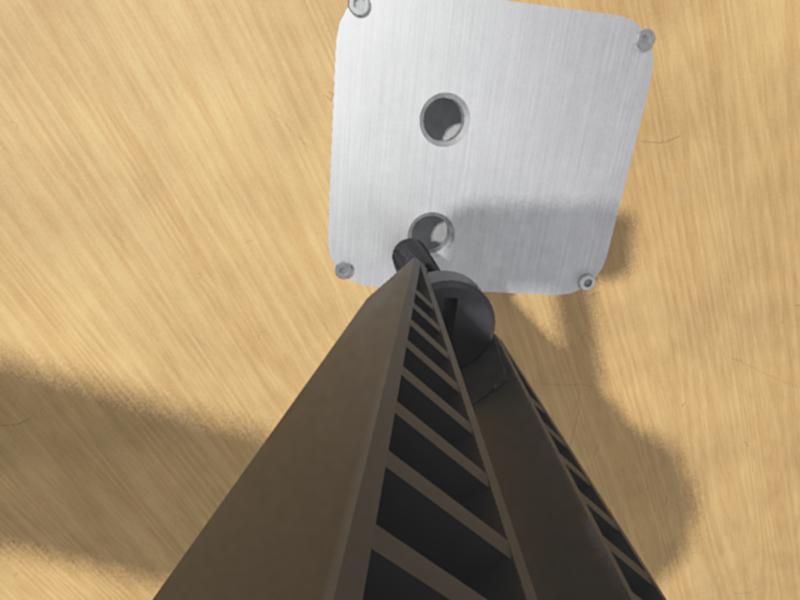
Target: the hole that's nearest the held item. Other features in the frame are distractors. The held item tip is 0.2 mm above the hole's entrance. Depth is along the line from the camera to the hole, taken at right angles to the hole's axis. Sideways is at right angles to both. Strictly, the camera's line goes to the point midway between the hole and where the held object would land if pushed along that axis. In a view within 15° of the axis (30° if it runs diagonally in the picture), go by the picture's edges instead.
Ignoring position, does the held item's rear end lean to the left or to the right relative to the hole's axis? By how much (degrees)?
0°
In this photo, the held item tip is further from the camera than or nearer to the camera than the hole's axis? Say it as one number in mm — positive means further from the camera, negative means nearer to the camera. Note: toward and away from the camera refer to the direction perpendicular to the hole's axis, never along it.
2.0
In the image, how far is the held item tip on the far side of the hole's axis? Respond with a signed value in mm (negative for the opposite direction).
2.0
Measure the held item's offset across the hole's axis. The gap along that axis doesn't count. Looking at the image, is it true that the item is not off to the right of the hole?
Yes
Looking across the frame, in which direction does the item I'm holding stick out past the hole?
To the left.
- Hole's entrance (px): (431, 235)
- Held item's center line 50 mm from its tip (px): (439, 315)
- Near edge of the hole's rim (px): (422, 219)
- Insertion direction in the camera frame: [-0.12, -0.37, 0.92]
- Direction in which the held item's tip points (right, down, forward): [-0.12, -0.37, 0.92]
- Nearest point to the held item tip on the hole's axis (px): (431, 235)
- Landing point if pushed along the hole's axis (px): (409, 254)
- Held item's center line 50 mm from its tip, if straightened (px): (438, 317)
